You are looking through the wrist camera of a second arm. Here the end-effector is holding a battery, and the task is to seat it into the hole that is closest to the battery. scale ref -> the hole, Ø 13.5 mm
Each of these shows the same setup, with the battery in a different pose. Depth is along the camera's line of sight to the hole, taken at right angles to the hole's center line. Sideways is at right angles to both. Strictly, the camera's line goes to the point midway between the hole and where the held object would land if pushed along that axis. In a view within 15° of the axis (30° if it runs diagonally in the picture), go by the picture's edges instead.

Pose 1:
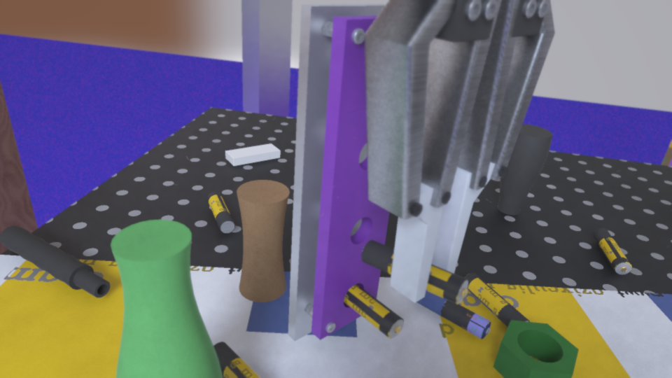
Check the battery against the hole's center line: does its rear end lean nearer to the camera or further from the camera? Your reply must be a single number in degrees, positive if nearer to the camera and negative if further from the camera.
-6.7

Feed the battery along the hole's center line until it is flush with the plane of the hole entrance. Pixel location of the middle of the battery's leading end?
(355, 242)

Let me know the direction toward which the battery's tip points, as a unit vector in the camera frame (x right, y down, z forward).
[-0.80, -0.29, 0.53]

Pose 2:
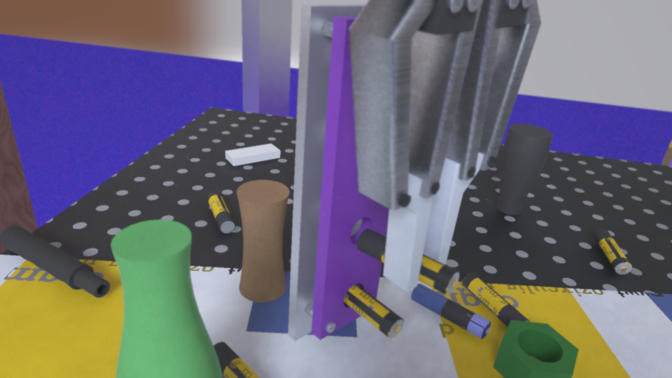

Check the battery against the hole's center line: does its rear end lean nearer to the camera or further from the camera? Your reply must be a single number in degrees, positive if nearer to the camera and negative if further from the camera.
-6.0

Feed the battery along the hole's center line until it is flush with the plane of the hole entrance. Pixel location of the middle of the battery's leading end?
(358, 236)

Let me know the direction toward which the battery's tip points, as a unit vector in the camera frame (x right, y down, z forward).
[-0.76, -0.33, 0.55]

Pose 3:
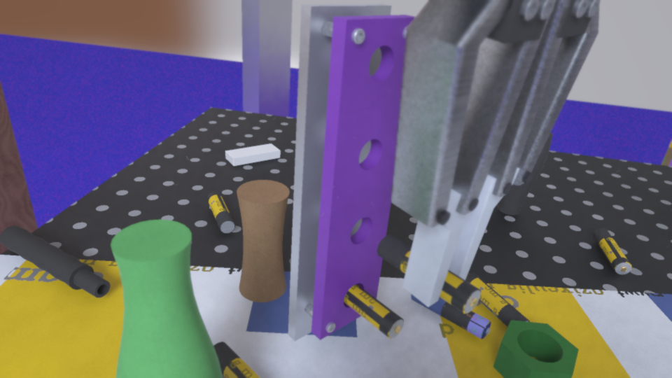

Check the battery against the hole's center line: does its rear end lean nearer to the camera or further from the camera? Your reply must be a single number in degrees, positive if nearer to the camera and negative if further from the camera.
-0.2

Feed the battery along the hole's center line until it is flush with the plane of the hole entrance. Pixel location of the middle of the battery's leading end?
(361, 230)

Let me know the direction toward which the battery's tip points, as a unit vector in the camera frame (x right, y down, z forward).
[-0.66, -0.39, 0.64]

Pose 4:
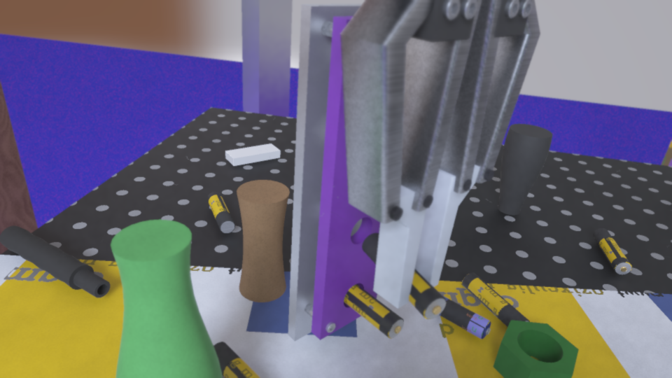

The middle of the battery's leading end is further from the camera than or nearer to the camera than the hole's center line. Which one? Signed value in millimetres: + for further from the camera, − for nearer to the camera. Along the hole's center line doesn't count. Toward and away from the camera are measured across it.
+1.6

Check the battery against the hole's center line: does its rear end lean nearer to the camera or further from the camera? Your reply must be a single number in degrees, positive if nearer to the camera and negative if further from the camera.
+7.9

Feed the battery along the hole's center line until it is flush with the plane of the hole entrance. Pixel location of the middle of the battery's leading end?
(361, 235)

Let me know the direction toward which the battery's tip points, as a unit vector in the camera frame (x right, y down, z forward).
[-0.48, -0.47, 0.74]

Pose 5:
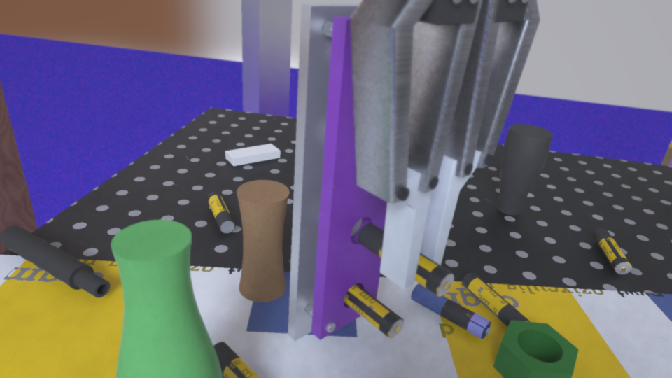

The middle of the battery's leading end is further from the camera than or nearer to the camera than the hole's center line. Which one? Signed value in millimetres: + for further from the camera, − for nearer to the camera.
0.0

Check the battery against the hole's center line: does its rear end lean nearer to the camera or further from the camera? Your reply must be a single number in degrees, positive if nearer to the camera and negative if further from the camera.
0.0

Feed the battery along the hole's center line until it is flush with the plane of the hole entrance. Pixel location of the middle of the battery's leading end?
(361, 230)

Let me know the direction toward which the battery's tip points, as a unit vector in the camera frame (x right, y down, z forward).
[-0.66, -0.39, 0.64]

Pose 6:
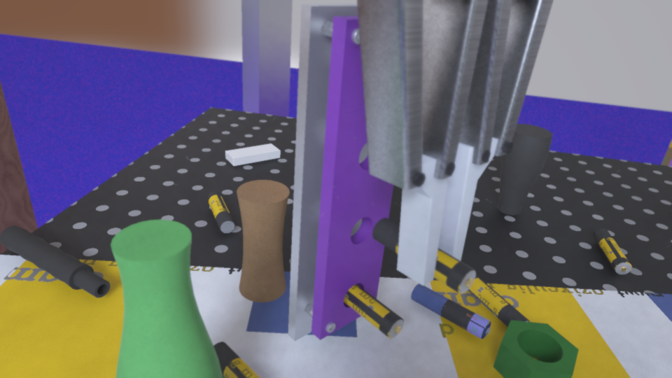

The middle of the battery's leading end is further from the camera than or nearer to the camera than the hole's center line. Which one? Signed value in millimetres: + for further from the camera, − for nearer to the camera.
-4.4

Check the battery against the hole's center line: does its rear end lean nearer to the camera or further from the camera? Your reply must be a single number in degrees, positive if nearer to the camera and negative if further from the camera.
0.0

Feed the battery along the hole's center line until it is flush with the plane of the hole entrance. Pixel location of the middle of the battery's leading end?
(363, 217)

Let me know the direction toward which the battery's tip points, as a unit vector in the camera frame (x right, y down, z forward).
[-0.66, -0.39, 0.64]

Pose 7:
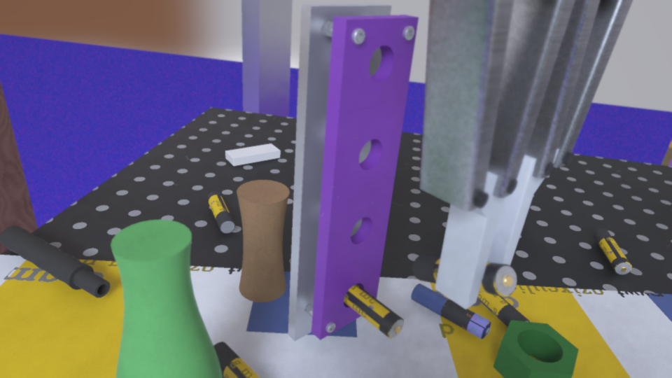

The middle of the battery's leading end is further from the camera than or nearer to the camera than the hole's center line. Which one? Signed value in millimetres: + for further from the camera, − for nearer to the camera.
+4.8

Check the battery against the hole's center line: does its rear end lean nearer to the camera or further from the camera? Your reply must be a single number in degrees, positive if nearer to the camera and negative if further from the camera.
+28.7

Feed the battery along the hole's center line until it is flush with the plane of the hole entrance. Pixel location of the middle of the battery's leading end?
(367, 232)

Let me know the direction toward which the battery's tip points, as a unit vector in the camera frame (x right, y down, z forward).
[-0.45, 0.06, 0.89]

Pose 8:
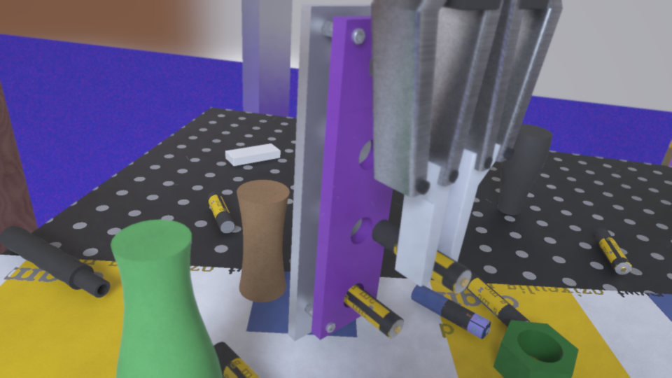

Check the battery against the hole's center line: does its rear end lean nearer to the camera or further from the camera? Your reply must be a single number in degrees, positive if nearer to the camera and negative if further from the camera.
+2.3

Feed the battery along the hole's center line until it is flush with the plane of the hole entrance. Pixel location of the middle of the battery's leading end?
(366, 221)

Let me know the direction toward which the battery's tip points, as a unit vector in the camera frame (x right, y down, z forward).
[-0.63, -0.38, 0.67]
